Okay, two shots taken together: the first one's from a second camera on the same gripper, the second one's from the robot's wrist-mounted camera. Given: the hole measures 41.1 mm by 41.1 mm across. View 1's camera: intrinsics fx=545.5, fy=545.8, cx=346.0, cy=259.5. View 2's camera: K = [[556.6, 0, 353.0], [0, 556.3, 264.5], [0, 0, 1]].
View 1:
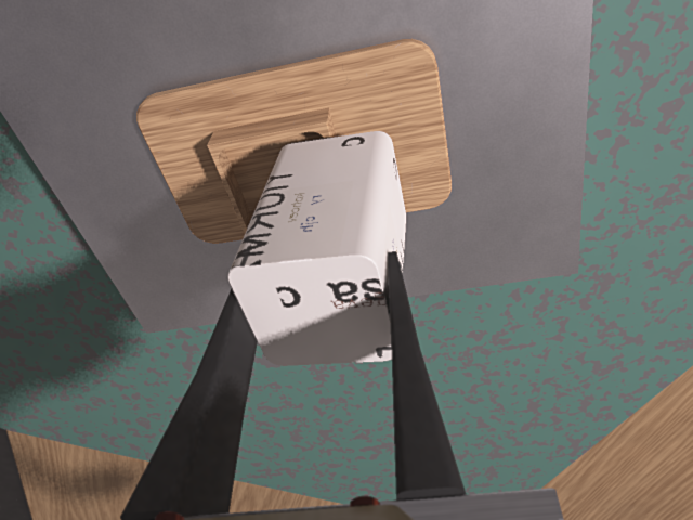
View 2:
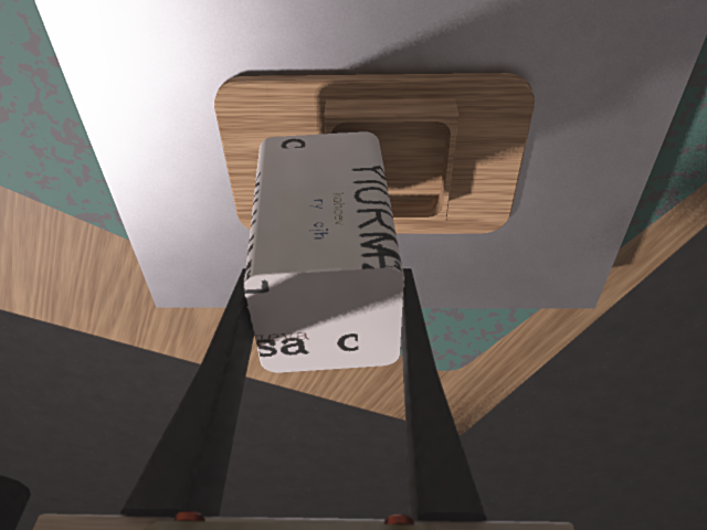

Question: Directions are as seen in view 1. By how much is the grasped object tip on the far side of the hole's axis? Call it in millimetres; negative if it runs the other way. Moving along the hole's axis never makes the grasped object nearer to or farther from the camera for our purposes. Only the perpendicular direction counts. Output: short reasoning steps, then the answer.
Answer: View 1: tip at (344, 186), hole at (284, 187)
View 2: tip at (322, 184), hole at (389, 172)
Let g be the gap along the axis, d the offset away from view 1's camera, and s the offset to the right in view 1
s ≈ 22.3 mm
In view 1 it looks -5.5 mm out along the axis: 0.54 g + 0.84 d - 0.08 s = -5.5
In view 2 it looks 2.8 mm out along the axis: 0.56 g - 0.75 d - 0.35 s = 2.8
Solving: g = 7.0 mm, d = -8.9 mm
Answer: -8.9
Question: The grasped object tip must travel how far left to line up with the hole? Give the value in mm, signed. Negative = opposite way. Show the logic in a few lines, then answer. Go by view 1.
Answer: Tip at (344, 186), hole at (284, 187)
Gap along the axis ≈ 7.1 mm
Pushed straight in, it lands at (345, 176)
Its miss has a component of 59.1 px right
Scale that way ≈ 2.65 px/mm
Offset = 59.1 / 2.65 = 22.3 mm
Answer: 22.3
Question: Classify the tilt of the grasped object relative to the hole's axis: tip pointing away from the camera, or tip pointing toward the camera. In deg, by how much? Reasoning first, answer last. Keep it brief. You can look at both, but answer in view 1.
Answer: If it were straight, the grasped object would be seen about 32° from end-on
It's seen about 34° from end-on
Its back end leans 34 - 32 = 2° away from the camera, so its tip points toward the camera
Answer: toward, 2°
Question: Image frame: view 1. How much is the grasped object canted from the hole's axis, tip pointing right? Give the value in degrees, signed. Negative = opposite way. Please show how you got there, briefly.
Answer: Tip at (344, 186)
50 mm back along its center line: (324, 279)
If it were straight, that would be at (338, 277)
The difference has a component of 13.9 px left
At about 3.39 px/mm, that's 13.9 / 3.39 = 4.1 mm
Its back end leans asin(4.1 / 50) = 5° that way, so its tip points right
Answer: 5
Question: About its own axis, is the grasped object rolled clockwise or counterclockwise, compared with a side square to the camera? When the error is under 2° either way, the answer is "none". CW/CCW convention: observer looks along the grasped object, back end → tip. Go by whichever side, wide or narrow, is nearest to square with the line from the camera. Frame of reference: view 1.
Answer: counterclockwise
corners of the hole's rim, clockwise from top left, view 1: (214, 150), (322, 128), (348, 222), (250, 238)
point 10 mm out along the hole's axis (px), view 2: (390, 189)
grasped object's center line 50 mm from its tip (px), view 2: (326, 284)
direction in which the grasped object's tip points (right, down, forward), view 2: [-0.06, -0.68, 0.73]
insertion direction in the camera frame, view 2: [0.02, -0.69, 0.73]
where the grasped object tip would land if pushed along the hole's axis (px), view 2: (323, 173)
